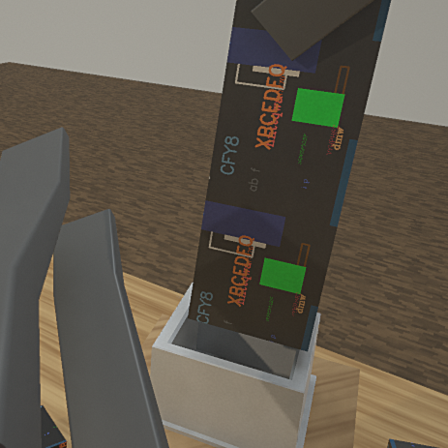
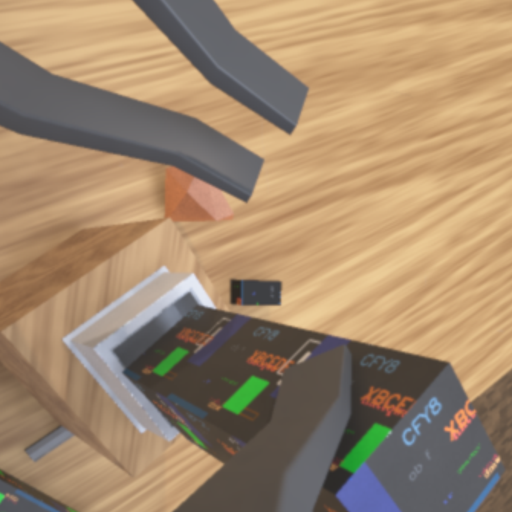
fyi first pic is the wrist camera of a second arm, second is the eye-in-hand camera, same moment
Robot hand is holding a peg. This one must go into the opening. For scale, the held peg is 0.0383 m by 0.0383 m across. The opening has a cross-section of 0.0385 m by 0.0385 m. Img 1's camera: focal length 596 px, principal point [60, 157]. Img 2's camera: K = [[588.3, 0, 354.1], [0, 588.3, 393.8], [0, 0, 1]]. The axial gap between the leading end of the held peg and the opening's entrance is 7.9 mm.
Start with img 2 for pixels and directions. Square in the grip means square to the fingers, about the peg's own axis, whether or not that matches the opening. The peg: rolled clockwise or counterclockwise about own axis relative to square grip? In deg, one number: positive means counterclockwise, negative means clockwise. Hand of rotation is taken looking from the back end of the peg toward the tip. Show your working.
Across its tip, its midline runs from [155, 407] to [226, 340]
Square in the fingers, that would run from [153, 405] to [227, 342]
So it's rolled about 3° counterclockwise
=> 3
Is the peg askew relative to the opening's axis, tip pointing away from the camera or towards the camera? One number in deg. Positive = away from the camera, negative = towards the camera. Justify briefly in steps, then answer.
Tip at [191, 373]
50 mm back along its center line: [253, 400]
If it were straight, that would be at [259, 394]
The difference has a component of 3.4 px towards the camera
At about 2.56 px/mm, that's 3.4 / 2.56 = 1.3 mm
Its back end leans asin(1.3 / 50) = 1° that way, so its tip points away from the camera
=> 1
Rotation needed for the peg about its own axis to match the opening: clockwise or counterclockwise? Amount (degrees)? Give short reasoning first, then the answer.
Across its tip, its midline runs from [155, 407] to [226, 340]
Matched to the opening, that would run from [152, 404] to [228, 343]
So it's rolled about 5° counterclockwise
=> 5° clockwise
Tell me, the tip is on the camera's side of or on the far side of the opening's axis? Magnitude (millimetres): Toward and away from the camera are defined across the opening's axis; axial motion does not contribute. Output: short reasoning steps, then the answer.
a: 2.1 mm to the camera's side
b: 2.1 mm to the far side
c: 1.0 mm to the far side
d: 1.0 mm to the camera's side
Img 2: tip at [191, 373], opening at [181, 358]
Img 1: tip at [251, 305], opening at [240, 328]
Let g be the gap along the axis, d the offset away from img 2's camera, and s the offset downward in img 2
s ≈ 4.4 mm
In img 2 it looks 5.2 mm out along the axis: 0.43 g + 0.9 d - 0.02 s = 5.2
In img 1 it looks 8.7 mm out along the axis: 0.84 g + 0.48 d + 0.24 s = 8.7
Solving: g = 7.9 mm, d = 2.1 mm
=> b
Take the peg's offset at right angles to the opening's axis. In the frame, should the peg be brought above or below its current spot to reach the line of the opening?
Above
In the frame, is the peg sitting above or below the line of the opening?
Below
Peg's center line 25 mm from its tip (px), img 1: [264, 242]
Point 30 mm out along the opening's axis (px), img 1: [248, 252]
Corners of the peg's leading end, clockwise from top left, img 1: [207, 267], [310, 293], [307, 351], [187, 318]
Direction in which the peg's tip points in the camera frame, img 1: [-0.06, 0.94, 0.33]
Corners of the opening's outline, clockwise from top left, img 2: [113, 350], [191, 291], [240, 365], [172, 424]
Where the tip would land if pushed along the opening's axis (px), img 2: [183, 370]
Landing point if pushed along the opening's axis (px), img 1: [249, 324]
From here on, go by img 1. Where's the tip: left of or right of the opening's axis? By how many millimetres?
3.0 mm right
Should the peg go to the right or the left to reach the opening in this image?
The left
